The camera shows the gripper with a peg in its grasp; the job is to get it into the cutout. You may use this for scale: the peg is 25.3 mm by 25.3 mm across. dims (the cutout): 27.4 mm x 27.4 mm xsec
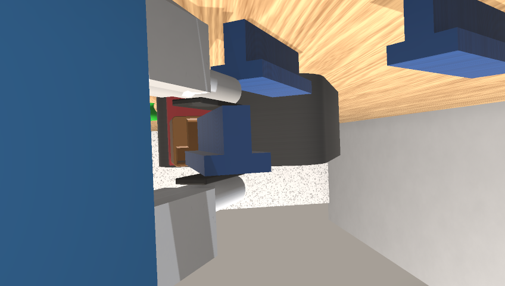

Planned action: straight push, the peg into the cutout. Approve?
Yes. It's lined up and straight, so slide it straight in.

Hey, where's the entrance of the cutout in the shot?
(198, 140)

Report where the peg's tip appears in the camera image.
(207, 140)

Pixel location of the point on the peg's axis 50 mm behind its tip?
(225, 140)

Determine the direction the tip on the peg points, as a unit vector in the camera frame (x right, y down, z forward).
[-0.28, 0.00, 0.96]

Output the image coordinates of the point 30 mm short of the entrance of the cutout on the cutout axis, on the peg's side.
(205, 140)

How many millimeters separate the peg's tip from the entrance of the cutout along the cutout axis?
Can't tell exactly when looking along the axis: about 26 to 51 mm. A side view would help.

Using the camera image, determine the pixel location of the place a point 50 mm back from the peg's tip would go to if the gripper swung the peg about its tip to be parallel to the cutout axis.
(225, 139)

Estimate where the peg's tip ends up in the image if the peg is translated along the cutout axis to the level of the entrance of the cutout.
(199, 141)

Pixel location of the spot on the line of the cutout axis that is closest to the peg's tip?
(206, 140)

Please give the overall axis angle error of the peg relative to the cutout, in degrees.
0°
